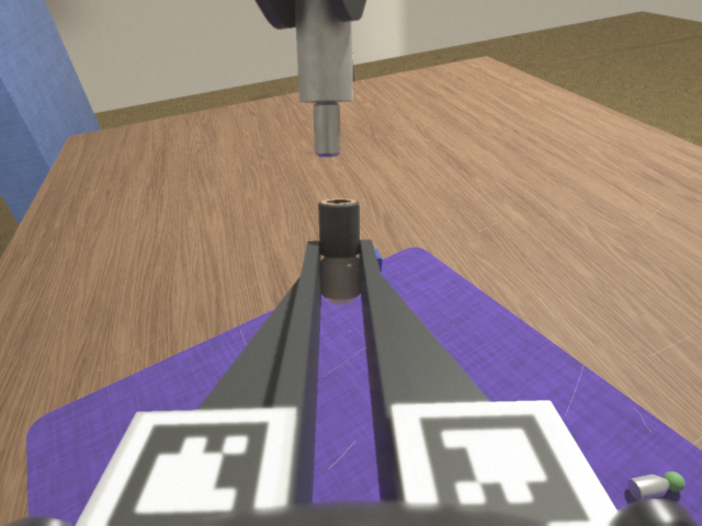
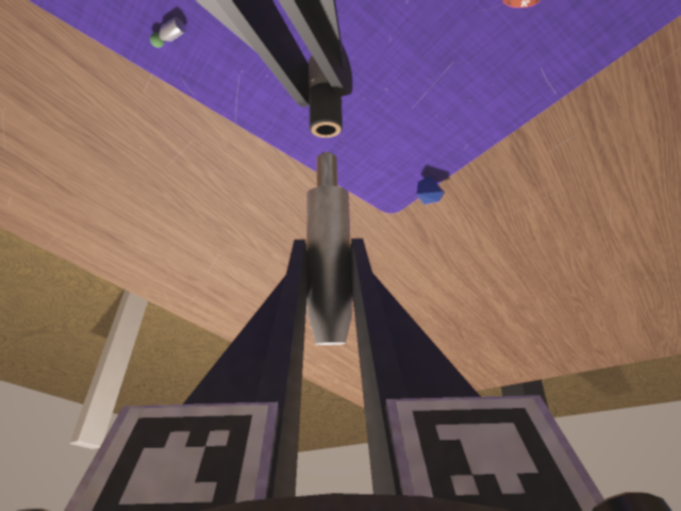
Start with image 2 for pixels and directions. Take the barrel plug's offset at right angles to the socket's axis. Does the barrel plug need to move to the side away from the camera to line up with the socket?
Yes

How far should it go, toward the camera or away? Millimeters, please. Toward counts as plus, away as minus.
-5 mm

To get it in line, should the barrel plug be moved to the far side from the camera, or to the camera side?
To the far side from the camera, 5 mm.
